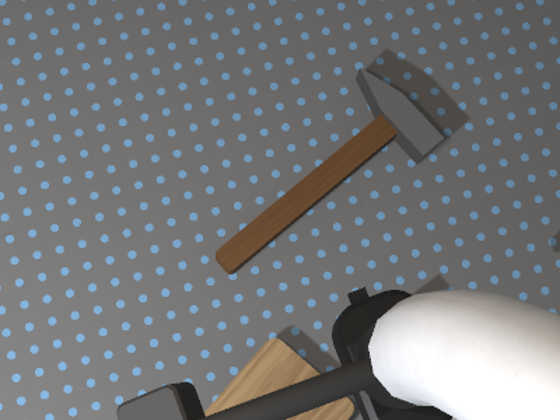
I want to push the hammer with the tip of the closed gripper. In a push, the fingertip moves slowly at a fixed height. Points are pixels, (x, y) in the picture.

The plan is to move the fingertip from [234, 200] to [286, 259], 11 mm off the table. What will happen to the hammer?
It slides, and turns counterclockwise by about 20° (seen from above).
